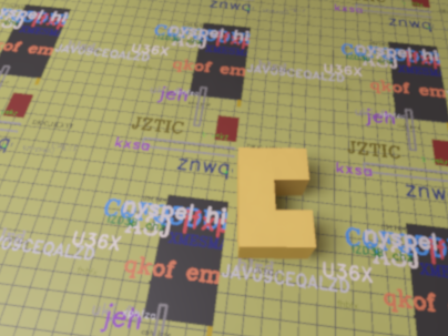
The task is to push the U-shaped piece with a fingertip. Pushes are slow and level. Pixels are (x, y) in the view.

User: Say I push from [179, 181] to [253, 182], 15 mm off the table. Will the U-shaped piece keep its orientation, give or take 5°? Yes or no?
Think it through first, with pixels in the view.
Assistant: In the view, it goes mostly right.
The center of mass is at [269, 202].
The push's line passes above the center of mass.
Pushing right, above the center of mass, turns it clockwise.
Answer: No
